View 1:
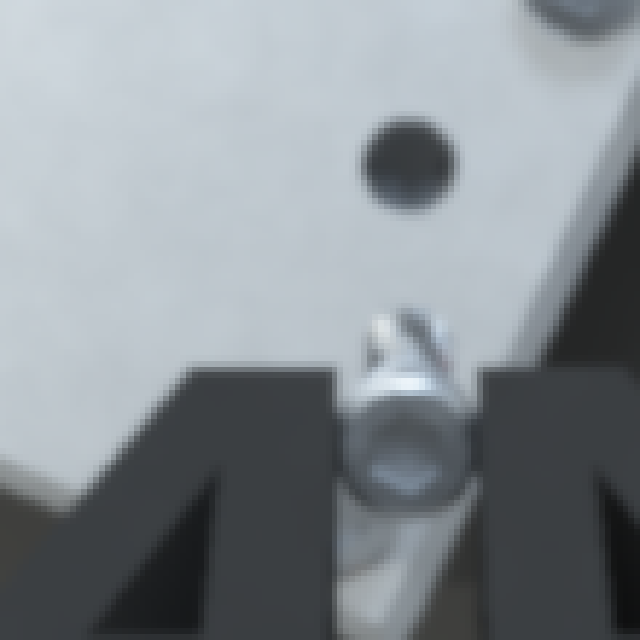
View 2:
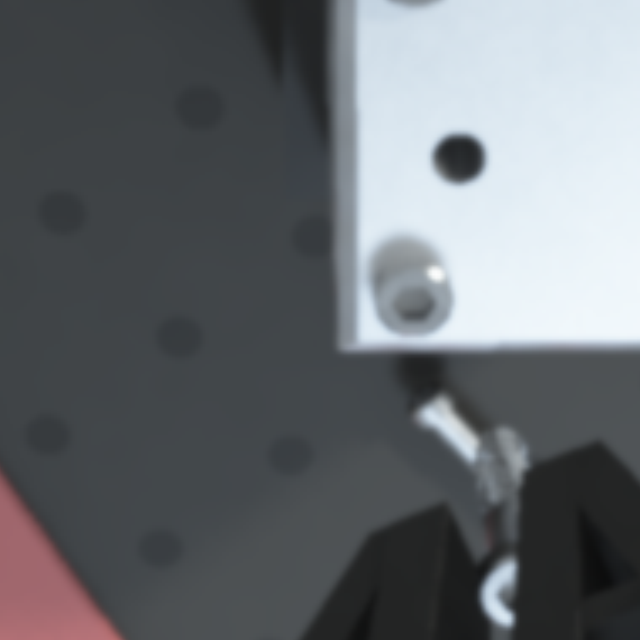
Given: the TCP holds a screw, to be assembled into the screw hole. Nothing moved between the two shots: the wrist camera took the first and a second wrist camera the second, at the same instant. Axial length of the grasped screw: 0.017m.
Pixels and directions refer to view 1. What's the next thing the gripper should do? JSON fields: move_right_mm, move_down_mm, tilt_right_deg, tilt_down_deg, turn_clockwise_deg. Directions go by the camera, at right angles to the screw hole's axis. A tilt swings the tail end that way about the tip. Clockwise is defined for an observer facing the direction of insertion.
{"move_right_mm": 0.0, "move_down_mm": 0.1, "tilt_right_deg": 0, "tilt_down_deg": -1, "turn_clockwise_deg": 0}
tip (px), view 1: (409, 347)
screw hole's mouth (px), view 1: (408, 165)
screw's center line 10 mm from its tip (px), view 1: (407, 406)
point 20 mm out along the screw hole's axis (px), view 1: (409, 242)
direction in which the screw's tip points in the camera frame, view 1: [0.00, -0.22, 0.98]
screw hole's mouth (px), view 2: (459, 158)
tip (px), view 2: (499, 449)
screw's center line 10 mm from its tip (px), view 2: (511, 532)
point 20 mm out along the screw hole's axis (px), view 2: (475, 279)
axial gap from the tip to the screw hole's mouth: 43.1 mm
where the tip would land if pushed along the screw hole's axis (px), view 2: (459, 159)
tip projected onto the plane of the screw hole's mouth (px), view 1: (408, 163)
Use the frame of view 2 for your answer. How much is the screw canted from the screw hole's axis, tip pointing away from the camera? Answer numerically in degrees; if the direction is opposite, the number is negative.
1
